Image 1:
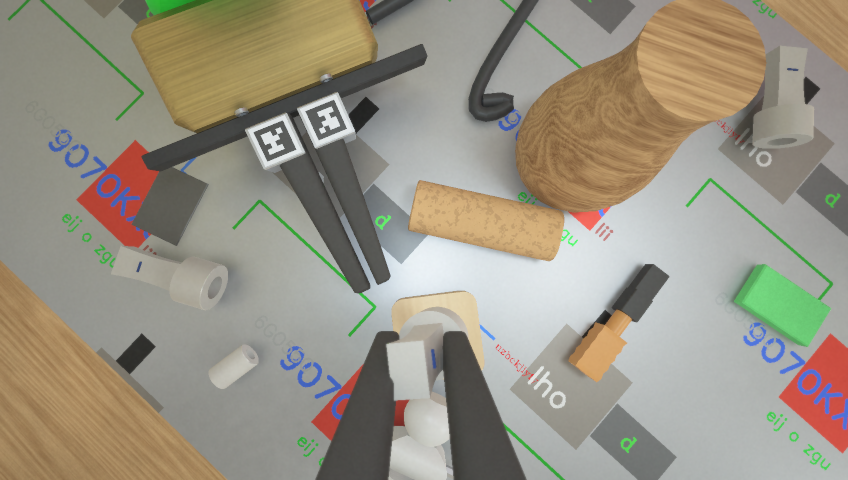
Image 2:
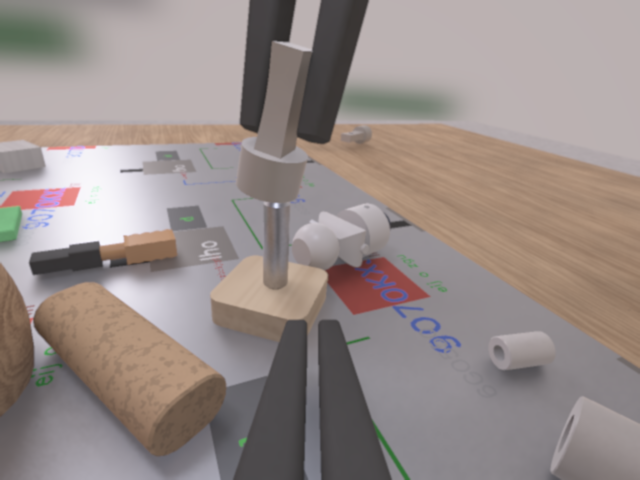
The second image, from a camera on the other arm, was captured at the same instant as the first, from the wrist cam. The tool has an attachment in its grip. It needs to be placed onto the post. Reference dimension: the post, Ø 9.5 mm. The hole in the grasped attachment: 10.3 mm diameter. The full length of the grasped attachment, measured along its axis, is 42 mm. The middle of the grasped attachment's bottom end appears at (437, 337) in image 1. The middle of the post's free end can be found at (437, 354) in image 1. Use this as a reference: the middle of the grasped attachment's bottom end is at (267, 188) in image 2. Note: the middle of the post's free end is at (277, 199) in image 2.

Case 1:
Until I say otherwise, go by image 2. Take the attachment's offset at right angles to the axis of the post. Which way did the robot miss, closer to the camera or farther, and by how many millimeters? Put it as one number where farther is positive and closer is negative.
-6 mm
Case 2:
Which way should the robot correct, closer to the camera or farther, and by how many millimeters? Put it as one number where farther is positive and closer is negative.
+6 mm
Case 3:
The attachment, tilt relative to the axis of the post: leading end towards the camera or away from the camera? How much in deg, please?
6° away
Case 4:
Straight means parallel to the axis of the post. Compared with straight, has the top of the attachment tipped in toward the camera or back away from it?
It has tipped 6 degrees in toward the camera.
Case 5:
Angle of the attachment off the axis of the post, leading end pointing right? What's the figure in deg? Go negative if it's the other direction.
-10
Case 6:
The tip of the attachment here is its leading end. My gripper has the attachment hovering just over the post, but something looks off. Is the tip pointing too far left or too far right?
Too far left.
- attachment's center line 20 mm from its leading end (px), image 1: (426, 350)
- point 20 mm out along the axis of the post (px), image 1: (440, 369)
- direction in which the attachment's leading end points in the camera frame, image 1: [0.19, 0.06, 0.98]
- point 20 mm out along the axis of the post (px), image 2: (278, 141)
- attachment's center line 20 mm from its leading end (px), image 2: (279, 128)
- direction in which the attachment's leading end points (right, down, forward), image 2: [-0.25, 0.84, 0.49]
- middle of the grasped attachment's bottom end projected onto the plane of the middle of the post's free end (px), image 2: (267, 205)
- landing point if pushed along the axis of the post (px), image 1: (437, 334)
